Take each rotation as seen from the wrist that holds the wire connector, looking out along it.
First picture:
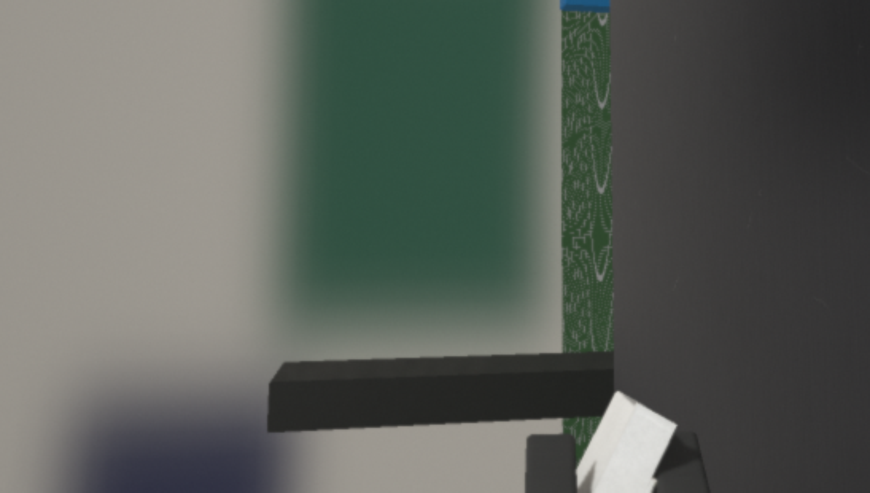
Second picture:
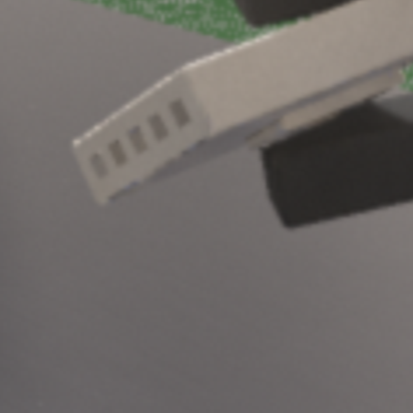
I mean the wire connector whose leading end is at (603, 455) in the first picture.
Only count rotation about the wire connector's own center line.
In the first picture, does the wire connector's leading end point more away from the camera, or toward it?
Away
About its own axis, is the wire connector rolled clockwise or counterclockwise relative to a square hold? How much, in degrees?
29 deg clockwise
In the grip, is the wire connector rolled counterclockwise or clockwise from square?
Clockwise
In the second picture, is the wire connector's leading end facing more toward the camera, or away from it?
Toward
